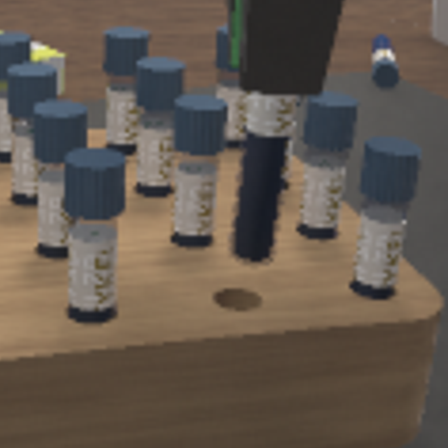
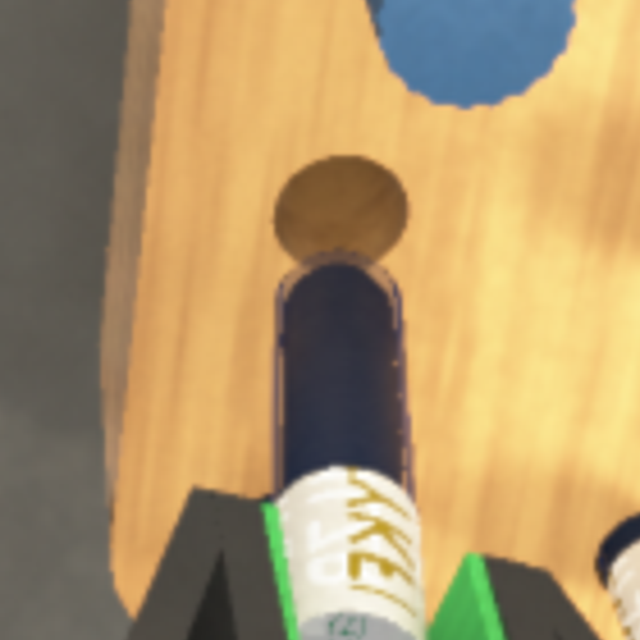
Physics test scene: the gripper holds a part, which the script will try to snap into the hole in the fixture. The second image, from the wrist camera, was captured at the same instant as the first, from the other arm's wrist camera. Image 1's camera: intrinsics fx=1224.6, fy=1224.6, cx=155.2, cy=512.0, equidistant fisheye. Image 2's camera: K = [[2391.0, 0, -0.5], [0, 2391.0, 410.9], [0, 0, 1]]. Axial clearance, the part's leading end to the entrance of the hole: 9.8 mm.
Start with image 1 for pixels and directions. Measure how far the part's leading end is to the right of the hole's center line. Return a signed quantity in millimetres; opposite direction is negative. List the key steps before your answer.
Tip at [251, 256], hole at [237, 299]
Gap along the axis ≈ 9.8 mm
Pushed straight in, it lands at [246, 301]
Its miss has a component of 9.1 px to the right
Scale that way ≈ 5.09 px/mm
Offset = 9.1 / 5.09 = 1.8 mm
Answer: 1.8
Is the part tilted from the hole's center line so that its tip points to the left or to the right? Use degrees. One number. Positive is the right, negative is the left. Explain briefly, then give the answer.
Tip at [251, 256]
30 mm back along its center line: [270, 114]
If it were straight, that would be at [264, 108]
The difference has a component of 6.4 px to the right
At about 5.54 px/mm, that's 6.4 / 5.54 = 1.2 mm
Its back end leans asin(1.2 / 30) = 2° that way, so its tip points to the left
Answer: -2
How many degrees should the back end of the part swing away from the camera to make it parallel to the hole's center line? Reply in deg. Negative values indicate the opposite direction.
5
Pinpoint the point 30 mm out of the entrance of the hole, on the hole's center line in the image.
[250, 156]
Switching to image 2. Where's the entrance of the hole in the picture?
[340, 215]
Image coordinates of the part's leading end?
[337, 299]
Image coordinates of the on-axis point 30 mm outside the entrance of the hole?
[395, 445]
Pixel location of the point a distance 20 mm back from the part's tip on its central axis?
[342, 459]
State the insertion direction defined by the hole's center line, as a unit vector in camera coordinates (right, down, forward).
[0.00, -0.55, 0.84]
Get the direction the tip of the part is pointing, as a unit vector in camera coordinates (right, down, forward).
[0.10, -0.54, 0.83]
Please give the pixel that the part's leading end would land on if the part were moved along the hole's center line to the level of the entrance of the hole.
[322, 231]
